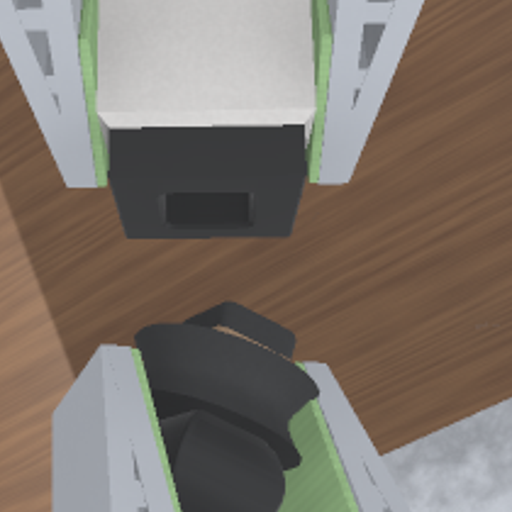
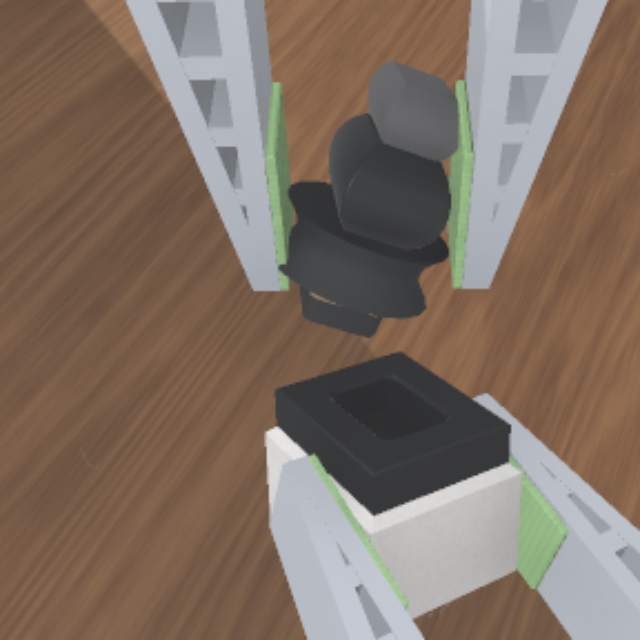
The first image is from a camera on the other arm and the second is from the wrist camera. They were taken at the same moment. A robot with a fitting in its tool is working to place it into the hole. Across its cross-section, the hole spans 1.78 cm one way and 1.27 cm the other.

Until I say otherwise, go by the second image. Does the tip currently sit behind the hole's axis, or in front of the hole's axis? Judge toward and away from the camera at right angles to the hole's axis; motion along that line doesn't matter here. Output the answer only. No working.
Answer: behind
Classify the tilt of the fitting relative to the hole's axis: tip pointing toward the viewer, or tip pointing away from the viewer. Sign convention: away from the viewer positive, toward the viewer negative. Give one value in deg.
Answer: -1
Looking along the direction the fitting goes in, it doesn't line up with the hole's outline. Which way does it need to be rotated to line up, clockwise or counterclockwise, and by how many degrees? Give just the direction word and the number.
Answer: counterclockwise 26
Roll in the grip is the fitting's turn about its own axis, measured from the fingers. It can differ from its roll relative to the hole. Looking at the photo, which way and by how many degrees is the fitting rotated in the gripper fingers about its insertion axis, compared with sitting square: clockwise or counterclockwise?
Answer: counterclockwise, 7°
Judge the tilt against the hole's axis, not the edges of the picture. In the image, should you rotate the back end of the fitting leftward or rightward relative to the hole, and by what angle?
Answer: Leftward, 22°
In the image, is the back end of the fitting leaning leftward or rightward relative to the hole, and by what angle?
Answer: Rightward, 22°
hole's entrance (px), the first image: (207, 211)
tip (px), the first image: (237, 328)
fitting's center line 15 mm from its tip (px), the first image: (206, 424)
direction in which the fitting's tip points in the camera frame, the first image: [0.32, -0.81, 0.49]
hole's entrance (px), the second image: (388, 404)
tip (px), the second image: (334, 306)
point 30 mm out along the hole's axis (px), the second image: (387, 233)
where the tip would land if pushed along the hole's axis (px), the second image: (336, 387)
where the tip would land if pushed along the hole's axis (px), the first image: (235, 229)
